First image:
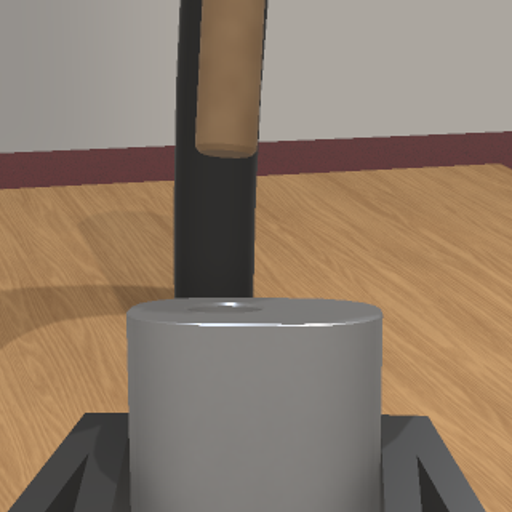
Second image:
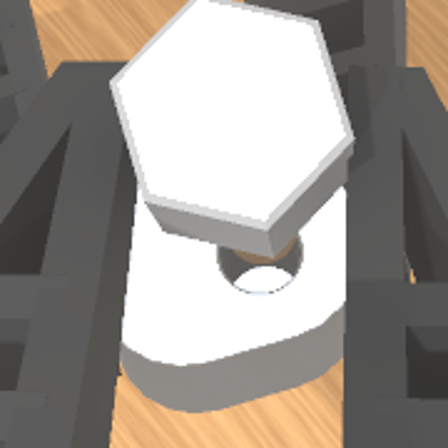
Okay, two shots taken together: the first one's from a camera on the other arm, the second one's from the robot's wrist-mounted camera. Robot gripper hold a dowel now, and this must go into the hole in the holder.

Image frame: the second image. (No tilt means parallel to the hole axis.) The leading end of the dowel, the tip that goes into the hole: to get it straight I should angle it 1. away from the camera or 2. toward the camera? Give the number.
2

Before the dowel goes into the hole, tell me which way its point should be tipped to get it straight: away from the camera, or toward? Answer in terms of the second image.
Toward

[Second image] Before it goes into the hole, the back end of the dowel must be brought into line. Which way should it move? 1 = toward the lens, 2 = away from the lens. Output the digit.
2

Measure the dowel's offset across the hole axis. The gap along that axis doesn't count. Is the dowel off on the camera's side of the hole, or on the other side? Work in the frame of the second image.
the camera's side

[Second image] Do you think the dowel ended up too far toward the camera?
Yes

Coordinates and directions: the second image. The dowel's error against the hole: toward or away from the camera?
Toward
